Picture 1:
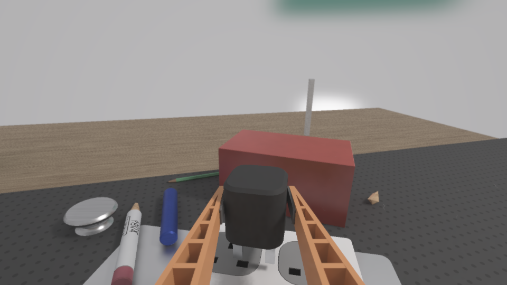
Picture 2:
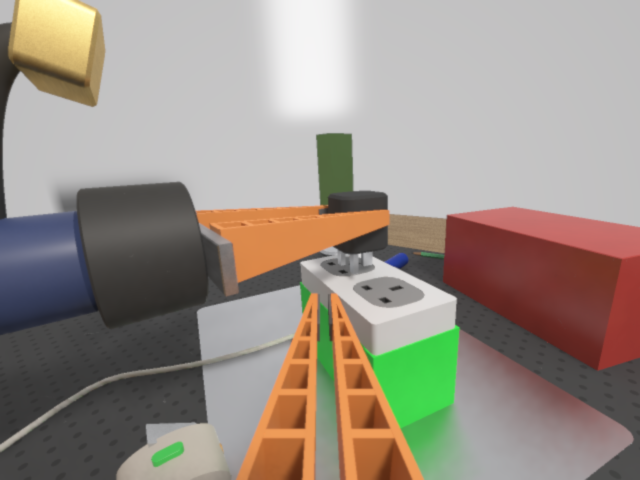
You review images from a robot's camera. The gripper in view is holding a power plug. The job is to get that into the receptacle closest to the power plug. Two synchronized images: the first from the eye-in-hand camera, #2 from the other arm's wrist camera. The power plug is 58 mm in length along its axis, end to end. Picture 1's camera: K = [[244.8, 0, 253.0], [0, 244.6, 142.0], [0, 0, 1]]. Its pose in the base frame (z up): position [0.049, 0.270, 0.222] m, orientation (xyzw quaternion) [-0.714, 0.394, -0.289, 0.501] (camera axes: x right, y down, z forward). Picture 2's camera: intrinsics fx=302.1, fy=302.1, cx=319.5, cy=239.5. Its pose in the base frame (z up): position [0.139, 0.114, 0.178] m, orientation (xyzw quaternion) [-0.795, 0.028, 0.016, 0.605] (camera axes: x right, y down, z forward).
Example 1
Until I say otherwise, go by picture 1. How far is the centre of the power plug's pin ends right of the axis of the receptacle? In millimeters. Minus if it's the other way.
18.9
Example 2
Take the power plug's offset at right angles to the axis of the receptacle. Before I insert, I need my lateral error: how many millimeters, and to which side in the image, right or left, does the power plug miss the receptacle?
18.9 mm, right
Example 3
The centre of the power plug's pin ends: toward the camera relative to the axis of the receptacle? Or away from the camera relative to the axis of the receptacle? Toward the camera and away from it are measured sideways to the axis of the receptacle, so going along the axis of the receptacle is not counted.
Toward
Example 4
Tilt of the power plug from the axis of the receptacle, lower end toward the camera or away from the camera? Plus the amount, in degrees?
Toward, 1°
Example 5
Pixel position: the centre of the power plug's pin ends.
(256, 249)
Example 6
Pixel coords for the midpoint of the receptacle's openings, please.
(230, 251)
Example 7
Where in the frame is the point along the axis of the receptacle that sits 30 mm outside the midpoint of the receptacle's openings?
(229, 217)
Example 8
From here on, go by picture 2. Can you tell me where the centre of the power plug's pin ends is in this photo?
(358, 266)
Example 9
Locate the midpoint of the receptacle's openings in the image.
(346, 265)
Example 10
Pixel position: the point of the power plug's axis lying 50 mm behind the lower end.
(357, 203)
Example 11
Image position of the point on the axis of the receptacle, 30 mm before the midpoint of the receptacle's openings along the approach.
(345, 231)
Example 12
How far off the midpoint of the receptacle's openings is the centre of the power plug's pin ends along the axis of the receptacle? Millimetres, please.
5.0 mm
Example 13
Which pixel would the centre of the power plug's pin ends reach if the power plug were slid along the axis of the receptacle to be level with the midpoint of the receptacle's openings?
(358, 272)
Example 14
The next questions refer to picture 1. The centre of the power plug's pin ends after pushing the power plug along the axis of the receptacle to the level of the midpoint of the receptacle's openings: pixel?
(256, 254)
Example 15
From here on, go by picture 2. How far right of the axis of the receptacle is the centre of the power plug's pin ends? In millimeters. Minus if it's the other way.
9.5
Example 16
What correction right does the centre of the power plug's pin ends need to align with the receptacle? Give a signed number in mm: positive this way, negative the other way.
-9.5
